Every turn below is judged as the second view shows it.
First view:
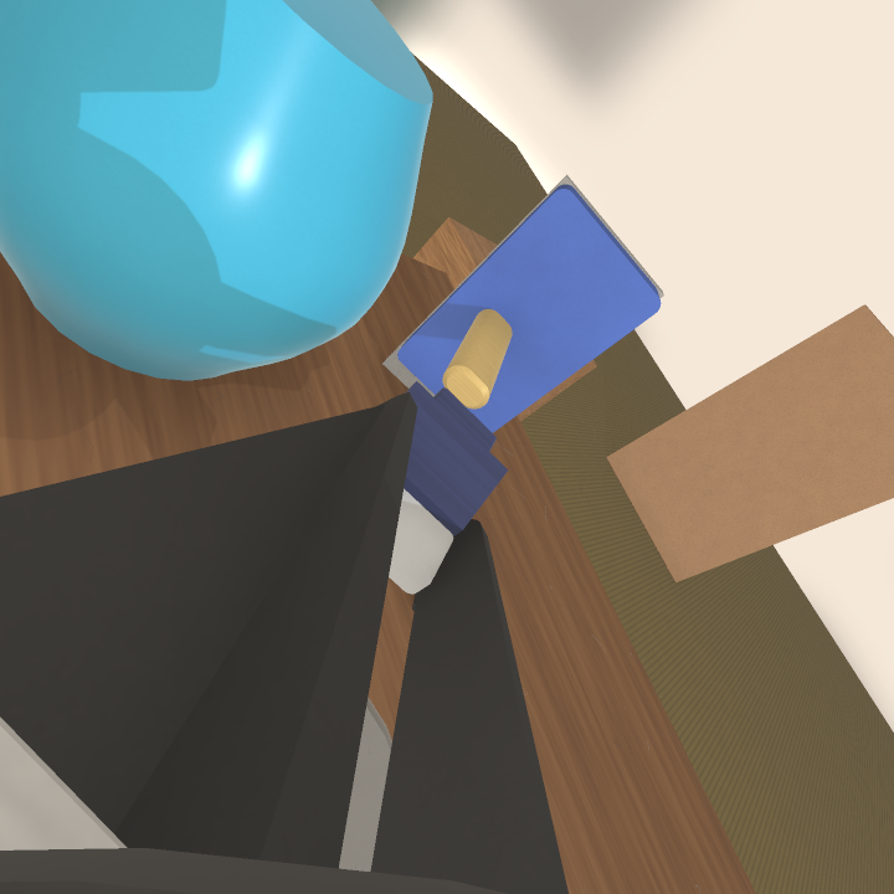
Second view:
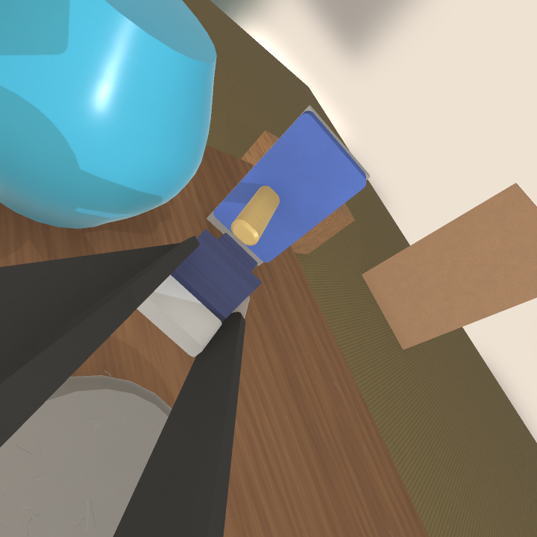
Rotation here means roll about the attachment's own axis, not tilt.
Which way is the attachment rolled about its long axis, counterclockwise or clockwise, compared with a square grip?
Counterclockwise
